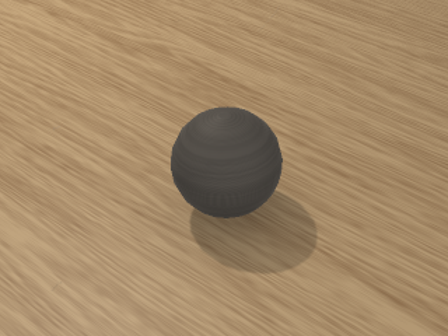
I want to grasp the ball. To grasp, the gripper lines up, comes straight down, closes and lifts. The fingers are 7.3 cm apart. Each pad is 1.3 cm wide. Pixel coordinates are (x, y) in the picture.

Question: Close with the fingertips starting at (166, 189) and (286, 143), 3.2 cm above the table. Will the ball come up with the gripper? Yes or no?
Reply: Yes
